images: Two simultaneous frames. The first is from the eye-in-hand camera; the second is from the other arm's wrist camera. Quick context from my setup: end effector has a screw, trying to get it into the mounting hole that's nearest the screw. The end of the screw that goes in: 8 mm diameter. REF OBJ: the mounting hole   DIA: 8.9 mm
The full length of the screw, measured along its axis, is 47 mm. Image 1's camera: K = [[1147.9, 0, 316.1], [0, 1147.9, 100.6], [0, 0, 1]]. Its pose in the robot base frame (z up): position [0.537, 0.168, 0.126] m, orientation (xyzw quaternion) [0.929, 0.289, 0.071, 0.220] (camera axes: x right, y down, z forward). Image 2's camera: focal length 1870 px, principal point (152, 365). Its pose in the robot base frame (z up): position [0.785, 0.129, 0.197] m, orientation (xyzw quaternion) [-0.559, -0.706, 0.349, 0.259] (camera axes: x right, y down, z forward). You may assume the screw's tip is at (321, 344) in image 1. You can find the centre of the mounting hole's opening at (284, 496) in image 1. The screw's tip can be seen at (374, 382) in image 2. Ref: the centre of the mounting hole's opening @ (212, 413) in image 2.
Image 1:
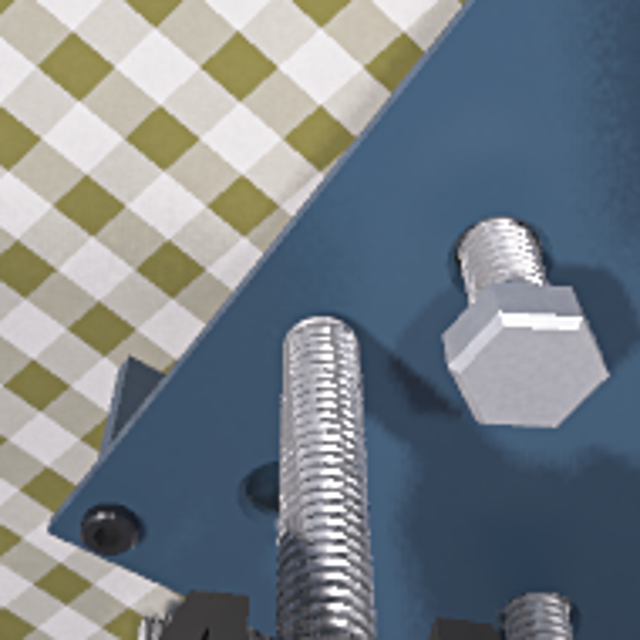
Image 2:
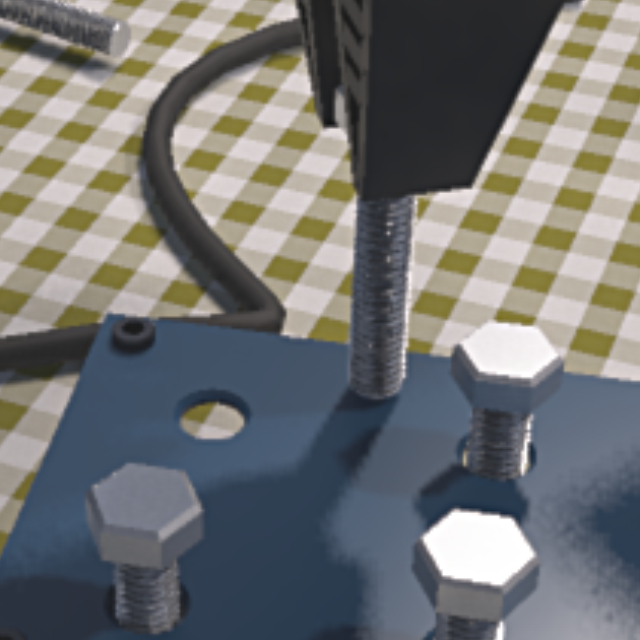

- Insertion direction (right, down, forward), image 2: [0.02, 0.78, 0.62]

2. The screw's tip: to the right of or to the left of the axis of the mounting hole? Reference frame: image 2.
Right

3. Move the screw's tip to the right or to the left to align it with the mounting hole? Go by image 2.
Left
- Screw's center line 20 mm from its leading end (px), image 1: (323, 489)
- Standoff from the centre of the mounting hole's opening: 1.6 mm
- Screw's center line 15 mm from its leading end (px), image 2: (380, 296)
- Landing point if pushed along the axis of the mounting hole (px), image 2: (374, 391)

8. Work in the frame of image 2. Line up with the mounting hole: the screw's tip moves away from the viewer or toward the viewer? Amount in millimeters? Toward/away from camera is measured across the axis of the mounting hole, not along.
6.0 mm toward
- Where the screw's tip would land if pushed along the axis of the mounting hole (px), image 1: (321, 335)

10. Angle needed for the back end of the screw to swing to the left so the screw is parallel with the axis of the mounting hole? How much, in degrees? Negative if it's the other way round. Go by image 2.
0

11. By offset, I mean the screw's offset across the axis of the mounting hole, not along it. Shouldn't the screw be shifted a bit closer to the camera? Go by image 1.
No

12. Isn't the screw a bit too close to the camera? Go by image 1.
Yes
